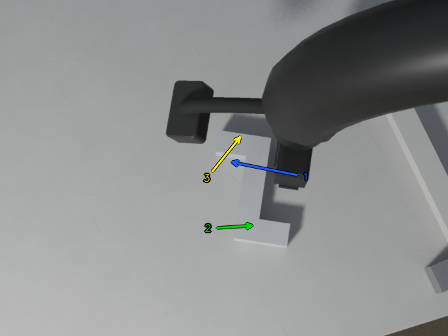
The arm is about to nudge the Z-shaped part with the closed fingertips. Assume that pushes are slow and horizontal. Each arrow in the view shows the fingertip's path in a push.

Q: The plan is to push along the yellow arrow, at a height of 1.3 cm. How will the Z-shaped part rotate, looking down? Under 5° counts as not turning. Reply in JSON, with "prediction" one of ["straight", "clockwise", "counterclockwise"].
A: {"prediction": "clockwise"}
